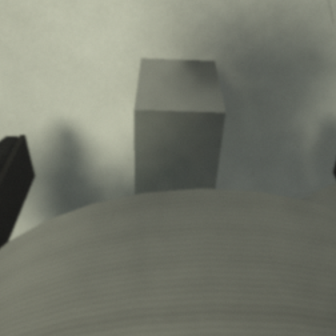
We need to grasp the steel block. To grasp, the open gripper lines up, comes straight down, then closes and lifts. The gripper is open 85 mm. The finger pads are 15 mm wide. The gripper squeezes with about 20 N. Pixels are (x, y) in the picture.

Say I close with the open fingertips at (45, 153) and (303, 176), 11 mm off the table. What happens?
It's held firmly, and lifts cleanly.
